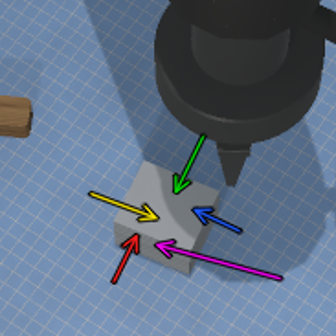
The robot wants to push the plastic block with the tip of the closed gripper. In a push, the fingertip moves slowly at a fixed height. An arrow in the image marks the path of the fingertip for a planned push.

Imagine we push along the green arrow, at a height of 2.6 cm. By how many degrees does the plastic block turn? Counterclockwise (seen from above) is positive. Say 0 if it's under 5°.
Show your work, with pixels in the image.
The push goes from [203, 136] to [175, 191].
In the image, it goes mostly down.
The center of mass is at [166, 217]. Projected to the push's height, it's at [166, 210].
The push's line passes through the center of mass.
Pushing down, through the center of mass, slides it with almost no turn.
Answer: 0
